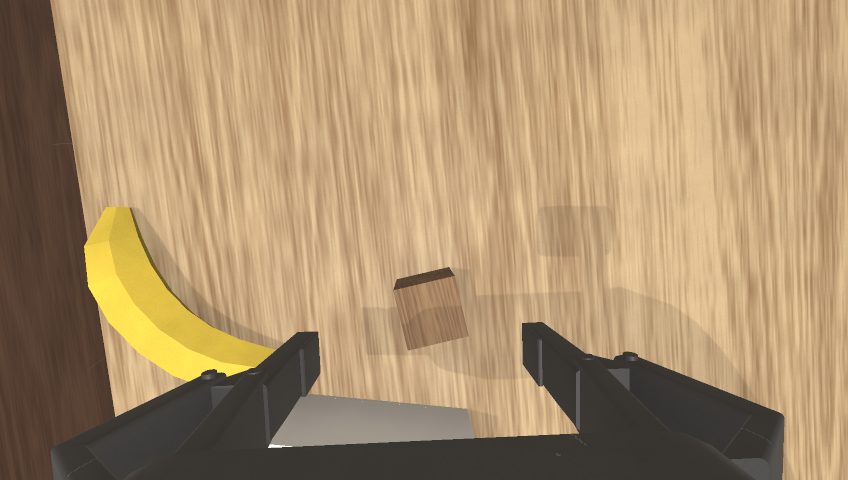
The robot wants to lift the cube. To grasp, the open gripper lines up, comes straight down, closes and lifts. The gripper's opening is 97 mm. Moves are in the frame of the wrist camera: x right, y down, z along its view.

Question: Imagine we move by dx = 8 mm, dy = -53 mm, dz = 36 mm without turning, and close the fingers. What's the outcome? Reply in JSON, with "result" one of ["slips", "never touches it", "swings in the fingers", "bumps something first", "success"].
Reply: {"result": "never touches it"}

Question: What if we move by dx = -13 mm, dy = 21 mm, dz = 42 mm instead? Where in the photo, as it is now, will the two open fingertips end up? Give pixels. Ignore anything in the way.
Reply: (318, 365) and (480, 358)

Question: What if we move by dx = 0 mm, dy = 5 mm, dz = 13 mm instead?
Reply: (327, 353) and (515, 345)

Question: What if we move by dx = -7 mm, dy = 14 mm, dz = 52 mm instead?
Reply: (332, 347) and (487, 341)
